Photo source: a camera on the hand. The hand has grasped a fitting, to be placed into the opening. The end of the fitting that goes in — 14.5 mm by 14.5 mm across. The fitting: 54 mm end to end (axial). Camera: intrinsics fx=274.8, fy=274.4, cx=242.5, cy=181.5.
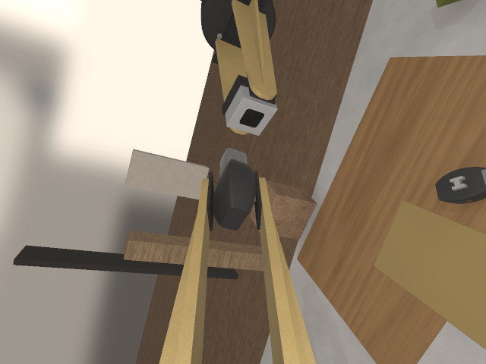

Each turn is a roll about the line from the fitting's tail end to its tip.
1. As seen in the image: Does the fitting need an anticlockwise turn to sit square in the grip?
Yes
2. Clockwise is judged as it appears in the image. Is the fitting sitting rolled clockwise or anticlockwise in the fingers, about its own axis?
Clockwise
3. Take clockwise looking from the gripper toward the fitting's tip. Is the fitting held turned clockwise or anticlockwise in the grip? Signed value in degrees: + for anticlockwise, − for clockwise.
-24.0
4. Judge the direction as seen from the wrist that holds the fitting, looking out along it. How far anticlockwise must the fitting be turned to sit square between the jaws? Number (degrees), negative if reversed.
+24.0
